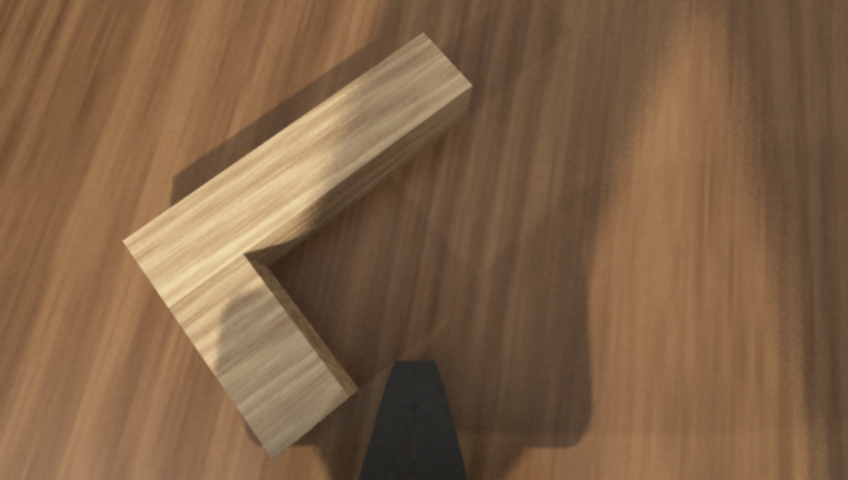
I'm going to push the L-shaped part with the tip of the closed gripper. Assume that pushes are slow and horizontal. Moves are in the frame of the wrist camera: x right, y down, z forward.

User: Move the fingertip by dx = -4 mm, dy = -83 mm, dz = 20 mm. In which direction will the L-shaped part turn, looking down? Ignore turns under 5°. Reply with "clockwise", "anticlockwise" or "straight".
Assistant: anticlockwise
